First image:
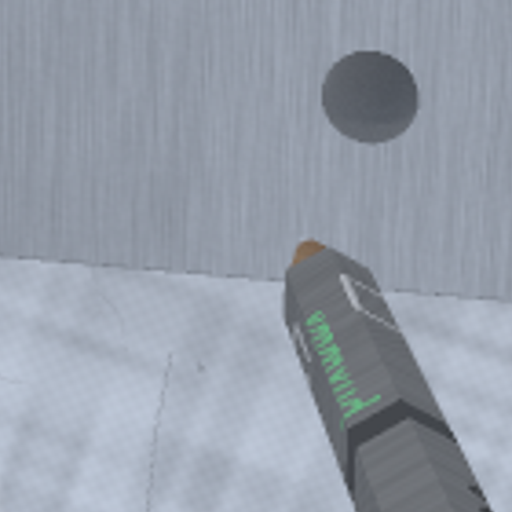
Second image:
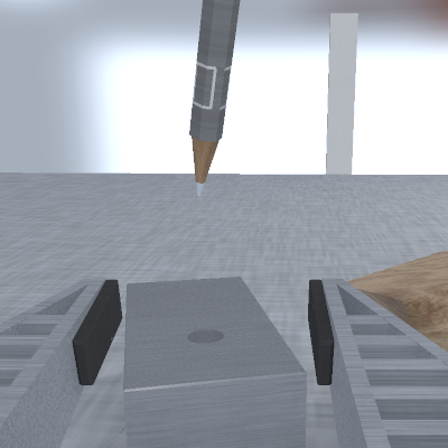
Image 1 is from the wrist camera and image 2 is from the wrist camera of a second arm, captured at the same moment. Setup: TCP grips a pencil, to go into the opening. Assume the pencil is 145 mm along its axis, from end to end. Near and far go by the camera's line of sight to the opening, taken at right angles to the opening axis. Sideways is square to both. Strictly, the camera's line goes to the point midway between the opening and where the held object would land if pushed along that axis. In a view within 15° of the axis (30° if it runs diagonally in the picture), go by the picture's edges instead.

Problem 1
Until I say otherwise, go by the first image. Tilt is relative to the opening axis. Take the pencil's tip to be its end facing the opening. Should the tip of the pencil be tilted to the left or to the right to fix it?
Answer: The tip should be tilted to the right.
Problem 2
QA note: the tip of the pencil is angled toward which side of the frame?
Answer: Left
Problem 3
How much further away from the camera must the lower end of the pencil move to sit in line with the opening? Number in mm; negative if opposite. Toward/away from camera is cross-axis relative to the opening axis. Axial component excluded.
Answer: -0.5
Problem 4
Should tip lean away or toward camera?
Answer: toward
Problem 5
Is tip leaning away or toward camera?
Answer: away
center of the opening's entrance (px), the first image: (370, 97)
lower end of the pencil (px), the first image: (303, 240)
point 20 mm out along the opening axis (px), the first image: (332, 167)
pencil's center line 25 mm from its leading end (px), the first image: (345, 336)
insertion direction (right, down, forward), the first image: [0.01, -0.26, 0.97]
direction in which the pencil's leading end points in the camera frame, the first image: [-0.30, -0.17, 0.94]
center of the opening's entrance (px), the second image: (205, 336)
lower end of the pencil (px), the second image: (198, 195)
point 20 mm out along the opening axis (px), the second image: (203, 259)
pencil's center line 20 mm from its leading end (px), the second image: (208, 111)
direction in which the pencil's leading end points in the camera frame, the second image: [-0.16, 0.85, 0.51]
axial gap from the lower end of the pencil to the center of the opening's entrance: 35.6 mm
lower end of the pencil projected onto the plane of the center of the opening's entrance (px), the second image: (203, 337)
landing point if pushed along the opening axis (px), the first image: (374, 104)
